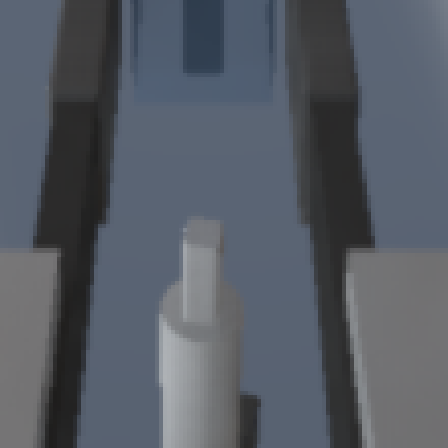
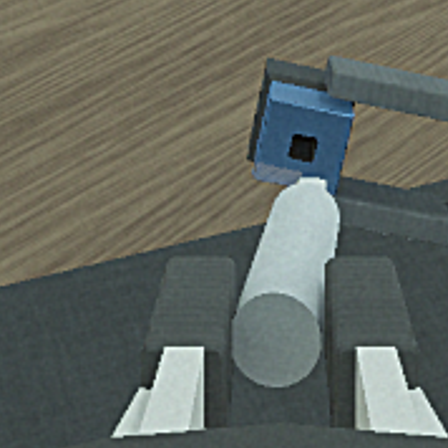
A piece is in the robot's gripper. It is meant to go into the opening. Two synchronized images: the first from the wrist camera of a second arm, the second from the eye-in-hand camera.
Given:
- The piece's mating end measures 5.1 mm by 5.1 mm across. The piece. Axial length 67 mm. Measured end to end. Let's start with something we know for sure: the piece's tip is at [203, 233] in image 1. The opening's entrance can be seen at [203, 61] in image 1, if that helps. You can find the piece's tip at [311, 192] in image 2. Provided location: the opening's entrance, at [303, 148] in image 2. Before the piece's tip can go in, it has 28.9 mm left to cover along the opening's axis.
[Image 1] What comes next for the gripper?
Tilt the piece's back end 5° closer to the camera, pivoting on its leading end. Twist it 10° clockwise, as seen from its back end. Shift the piece 1 mm farther from the camera. Then push it straight in.

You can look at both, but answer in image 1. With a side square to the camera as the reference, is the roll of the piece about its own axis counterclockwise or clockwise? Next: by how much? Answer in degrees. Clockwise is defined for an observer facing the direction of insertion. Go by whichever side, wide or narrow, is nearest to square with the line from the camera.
Unclear from this view: somewhere between 23° clockwise and 16° counterclockwise. I'd look again from closer, or from another side.

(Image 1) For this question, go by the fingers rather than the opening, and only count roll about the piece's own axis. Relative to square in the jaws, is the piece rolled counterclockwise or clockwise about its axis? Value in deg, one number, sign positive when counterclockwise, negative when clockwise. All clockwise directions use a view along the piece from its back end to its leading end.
-3
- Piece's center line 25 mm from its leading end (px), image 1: [202, 346]
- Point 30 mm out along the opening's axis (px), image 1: [203, 233]
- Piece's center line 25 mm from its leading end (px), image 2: [301, 234]
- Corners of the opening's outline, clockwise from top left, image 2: [293, 132], [319, 138], [313, 163], [287, 158]
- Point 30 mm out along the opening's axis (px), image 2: [305, 192]
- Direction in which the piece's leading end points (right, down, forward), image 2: [0.09, -0.14, 0.99]
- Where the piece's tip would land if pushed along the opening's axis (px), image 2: [308, 149]
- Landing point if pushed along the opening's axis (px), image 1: [203, 67]
